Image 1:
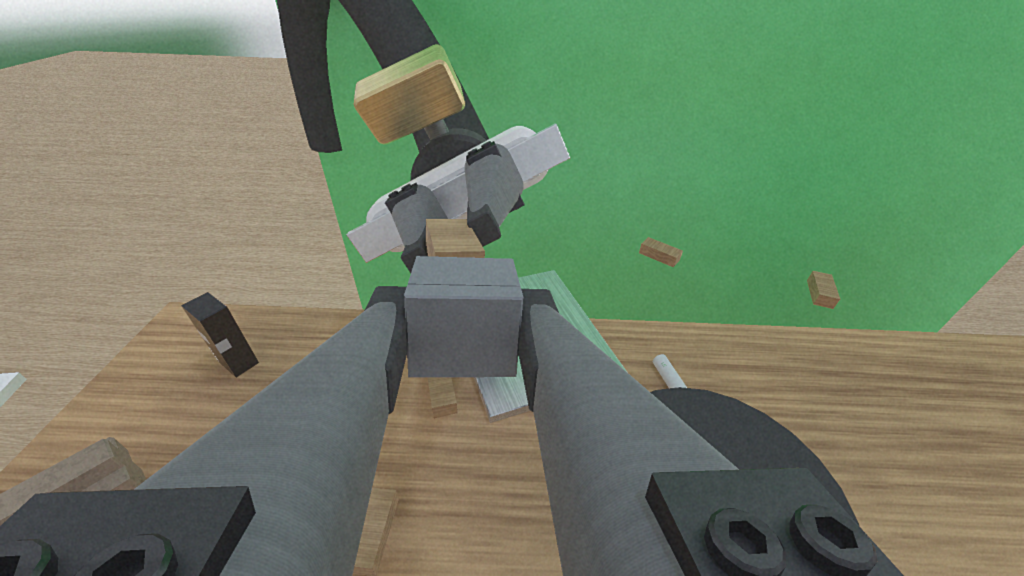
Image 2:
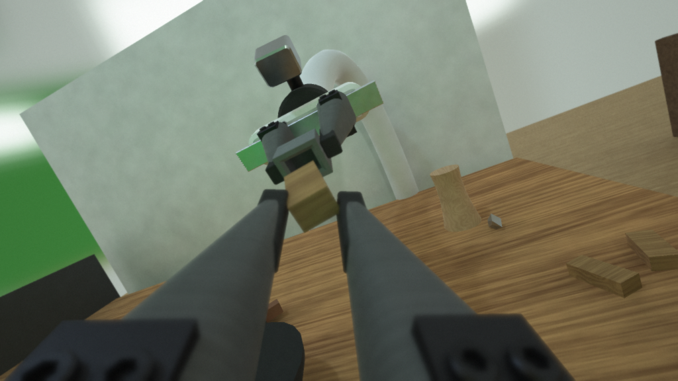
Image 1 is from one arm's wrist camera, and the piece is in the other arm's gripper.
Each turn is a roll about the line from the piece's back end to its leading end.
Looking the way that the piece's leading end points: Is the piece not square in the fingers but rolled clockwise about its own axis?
no

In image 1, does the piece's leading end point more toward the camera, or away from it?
toward
